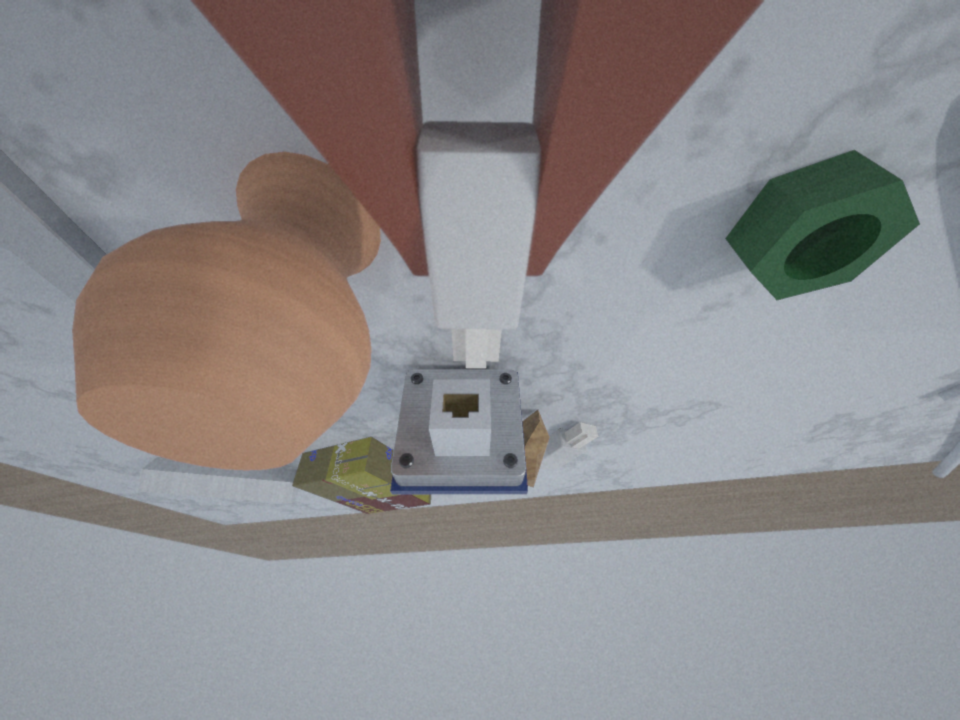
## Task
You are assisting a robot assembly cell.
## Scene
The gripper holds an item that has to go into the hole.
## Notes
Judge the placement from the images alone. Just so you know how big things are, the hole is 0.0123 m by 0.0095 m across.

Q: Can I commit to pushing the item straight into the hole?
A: No. Shift the item 5.1 mm left and 2.9 mm to the far side. Then guide it straight in.
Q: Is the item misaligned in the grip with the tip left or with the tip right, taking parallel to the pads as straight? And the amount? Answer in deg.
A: 1° left
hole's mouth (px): [460, 402]
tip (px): [476, 351]
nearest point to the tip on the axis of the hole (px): [456, 344]
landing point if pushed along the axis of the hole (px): [476, 409]
